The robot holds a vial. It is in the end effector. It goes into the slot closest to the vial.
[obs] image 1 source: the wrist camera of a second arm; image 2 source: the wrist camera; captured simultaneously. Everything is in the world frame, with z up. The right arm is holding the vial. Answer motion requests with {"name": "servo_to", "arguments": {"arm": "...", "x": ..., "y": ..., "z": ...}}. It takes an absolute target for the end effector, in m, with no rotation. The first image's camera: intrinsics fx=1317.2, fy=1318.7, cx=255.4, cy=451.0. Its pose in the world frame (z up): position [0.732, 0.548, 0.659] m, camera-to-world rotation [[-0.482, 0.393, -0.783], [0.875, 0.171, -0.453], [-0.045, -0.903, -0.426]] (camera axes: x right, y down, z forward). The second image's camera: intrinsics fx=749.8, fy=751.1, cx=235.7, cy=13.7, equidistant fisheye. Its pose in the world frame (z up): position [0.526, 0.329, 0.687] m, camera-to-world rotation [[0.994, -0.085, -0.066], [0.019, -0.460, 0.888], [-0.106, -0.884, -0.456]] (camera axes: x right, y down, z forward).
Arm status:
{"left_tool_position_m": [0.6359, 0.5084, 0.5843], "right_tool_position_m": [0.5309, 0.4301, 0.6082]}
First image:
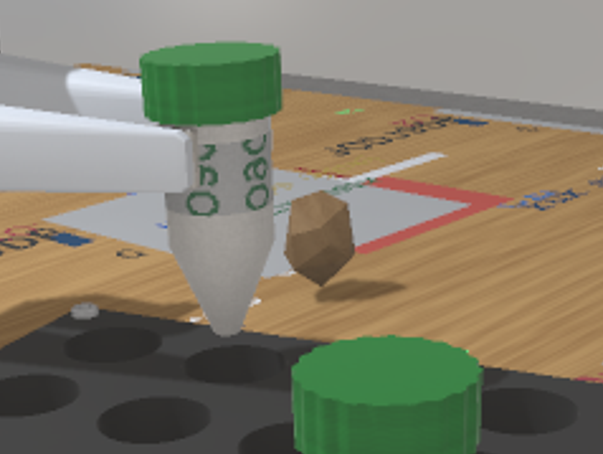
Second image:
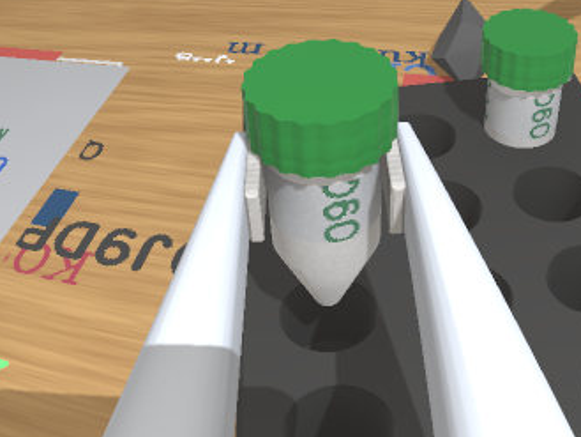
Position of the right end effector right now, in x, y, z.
[0.5309, 0.4301, 0.6082]
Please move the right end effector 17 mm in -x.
{"name": "servo_to", "arguments": {"arm": "right", "x": 0.5139, "y": 0.4301, "z": 0.6082}}
